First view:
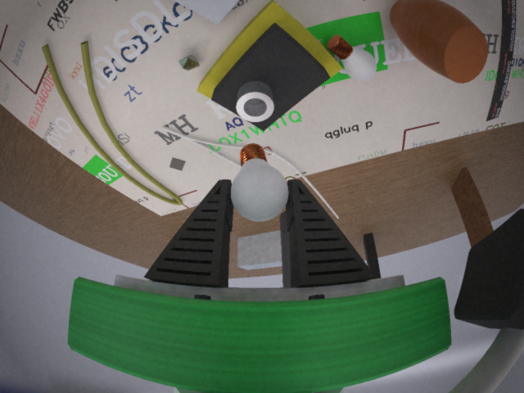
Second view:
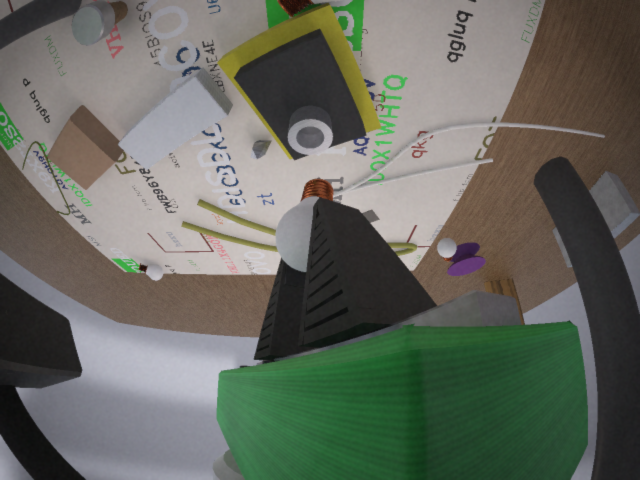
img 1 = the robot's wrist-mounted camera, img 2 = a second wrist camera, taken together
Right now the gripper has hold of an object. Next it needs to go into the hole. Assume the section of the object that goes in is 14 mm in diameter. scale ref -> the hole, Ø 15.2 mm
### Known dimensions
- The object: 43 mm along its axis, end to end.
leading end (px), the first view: (252, 153)
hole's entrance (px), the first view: (255, 107)
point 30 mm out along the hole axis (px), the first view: (255, 139)
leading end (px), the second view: (318, 190)
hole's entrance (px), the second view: (310, 137)
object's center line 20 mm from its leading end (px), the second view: (313, 219)
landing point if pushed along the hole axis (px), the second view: (317, 143)
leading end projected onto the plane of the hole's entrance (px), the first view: (252, 113)
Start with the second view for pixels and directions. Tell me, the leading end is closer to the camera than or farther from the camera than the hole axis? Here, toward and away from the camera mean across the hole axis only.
farther
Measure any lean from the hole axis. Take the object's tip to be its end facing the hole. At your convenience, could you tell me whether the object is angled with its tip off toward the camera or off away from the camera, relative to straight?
Away
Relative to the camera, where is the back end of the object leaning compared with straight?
Toward the camera
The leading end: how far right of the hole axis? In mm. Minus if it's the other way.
3.9
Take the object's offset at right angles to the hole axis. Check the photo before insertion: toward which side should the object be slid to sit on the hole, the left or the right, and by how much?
The left, 3.9 mm
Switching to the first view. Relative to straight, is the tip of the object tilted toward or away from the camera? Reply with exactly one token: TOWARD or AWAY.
AWAY
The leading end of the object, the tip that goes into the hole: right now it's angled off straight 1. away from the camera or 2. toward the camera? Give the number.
1
